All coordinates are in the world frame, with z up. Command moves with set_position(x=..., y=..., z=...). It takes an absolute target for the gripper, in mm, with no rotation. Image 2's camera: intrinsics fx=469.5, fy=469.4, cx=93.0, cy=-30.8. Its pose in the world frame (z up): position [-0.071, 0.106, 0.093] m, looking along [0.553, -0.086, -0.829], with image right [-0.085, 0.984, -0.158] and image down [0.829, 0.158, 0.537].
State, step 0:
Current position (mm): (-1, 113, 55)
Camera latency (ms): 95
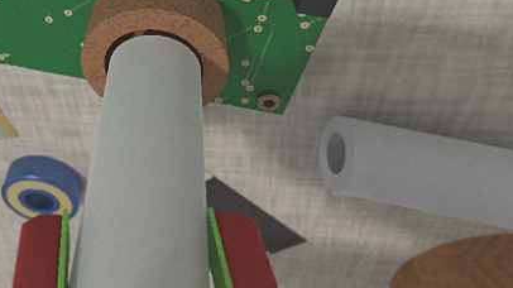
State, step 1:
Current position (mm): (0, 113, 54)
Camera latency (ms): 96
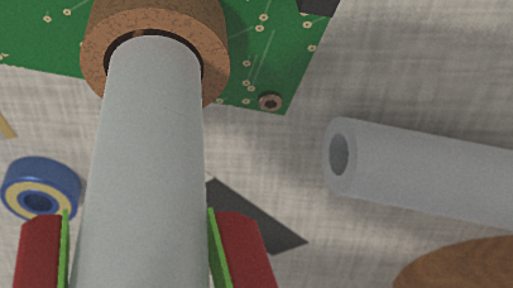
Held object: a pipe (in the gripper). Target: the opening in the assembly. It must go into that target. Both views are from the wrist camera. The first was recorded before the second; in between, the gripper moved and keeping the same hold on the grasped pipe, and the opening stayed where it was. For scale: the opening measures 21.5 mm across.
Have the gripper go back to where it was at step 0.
set_position(x=-1, y=113, z=55)

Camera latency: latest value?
96 ms
